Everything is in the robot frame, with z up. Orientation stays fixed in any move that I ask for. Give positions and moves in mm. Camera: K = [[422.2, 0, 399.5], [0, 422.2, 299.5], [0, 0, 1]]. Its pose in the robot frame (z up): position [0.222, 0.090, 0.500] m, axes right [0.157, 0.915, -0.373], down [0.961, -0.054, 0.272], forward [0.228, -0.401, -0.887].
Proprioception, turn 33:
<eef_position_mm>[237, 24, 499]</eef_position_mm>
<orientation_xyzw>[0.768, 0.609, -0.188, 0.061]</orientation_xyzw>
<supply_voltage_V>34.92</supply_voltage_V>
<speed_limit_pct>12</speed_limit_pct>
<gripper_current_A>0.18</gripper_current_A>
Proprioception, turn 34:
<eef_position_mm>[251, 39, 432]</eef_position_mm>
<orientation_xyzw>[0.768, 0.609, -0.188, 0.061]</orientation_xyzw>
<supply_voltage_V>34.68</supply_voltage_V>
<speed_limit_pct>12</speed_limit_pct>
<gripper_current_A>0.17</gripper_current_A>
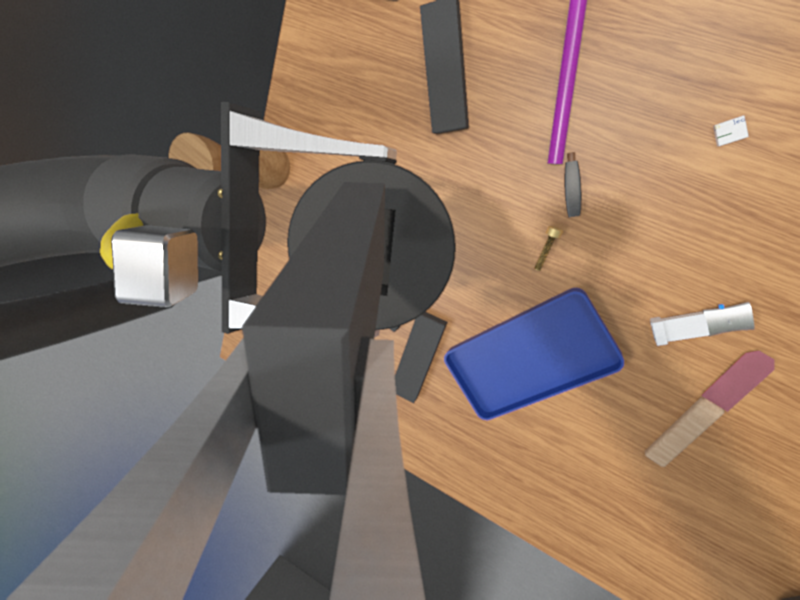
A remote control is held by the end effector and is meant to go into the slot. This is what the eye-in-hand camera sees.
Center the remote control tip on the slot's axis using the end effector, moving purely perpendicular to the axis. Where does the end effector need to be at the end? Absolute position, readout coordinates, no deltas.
[264, 35, 433]
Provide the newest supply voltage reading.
34.68 V
